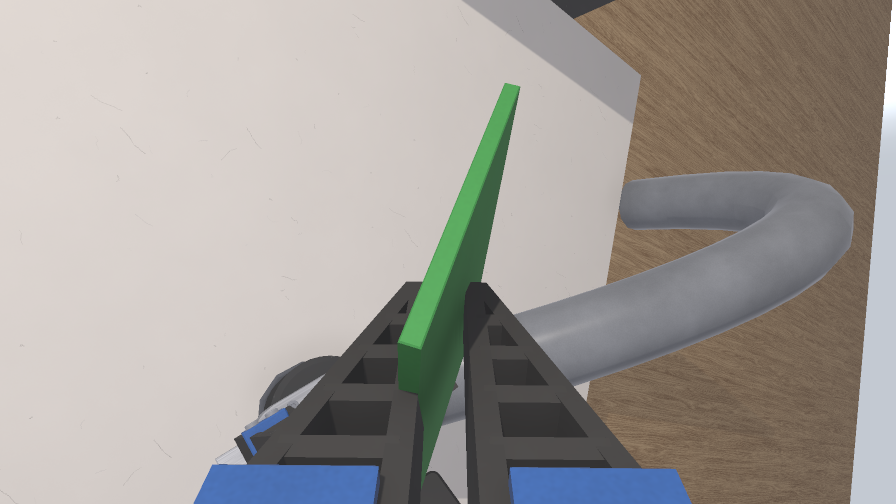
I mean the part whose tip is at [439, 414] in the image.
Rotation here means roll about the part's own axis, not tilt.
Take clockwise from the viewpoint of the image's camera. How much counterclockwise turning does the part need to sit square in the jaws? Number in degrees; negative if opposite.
17

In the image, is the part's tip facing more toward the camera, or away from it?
away
